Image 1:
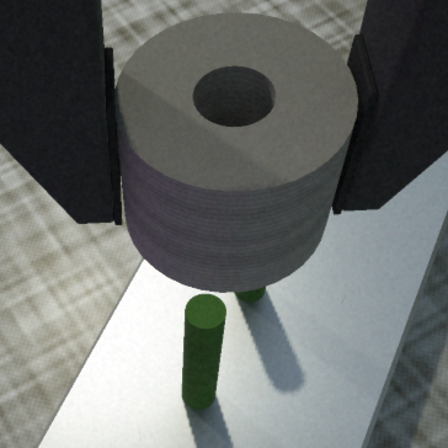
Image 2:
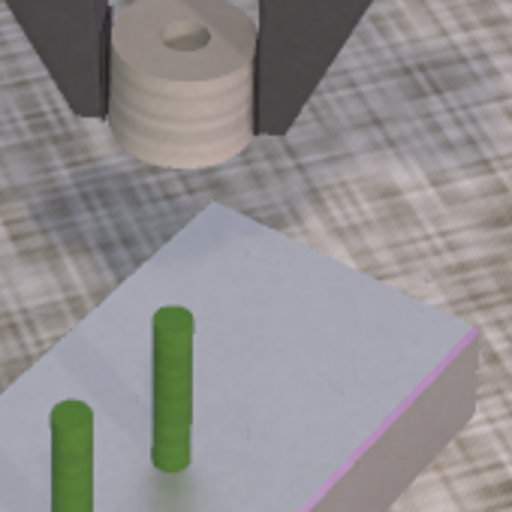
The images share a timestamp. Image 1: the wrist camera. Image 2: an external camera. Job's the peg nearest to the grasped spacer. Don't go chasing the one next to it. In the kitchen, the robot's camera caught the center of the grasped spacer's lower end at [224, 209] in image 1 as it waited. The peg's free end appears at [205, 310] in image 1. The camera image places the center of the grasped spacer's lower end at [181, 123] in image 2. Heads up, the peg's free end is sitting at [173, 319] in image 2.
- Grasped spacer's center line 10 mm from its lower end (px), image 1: [230, 145]
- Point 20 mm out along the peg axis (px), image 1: [212, 229]
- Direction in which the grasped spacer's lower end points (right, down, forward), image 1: [0.06, 0.44, 0.89]
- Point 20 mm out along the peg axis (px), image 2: [174, 220]
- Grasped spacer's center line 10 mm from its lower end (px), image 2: [183, 70]
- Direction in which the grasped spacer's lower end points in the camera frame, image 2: [-0.02, 0.86, 0.51]
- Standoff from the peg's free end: 33.0 mm
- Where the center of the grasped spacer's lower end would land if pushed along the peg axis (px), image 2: [179, 287]
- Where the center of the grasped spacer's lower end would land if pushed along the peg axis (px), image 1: [210, 352]

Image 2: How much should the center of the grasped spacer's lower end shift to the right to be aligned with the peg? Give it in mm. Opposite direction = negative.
-0.9

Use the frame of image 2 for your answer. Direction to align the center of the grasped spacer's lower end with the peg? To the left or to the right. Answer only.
Left

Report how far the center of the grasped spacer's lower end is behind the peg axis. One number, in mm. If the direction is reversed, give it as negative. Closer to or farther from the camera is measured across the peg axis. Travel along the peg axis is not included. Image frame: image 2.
+7.2

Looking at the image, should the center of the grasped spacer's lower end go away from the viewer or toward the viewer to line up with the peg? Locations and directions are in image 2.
Toward
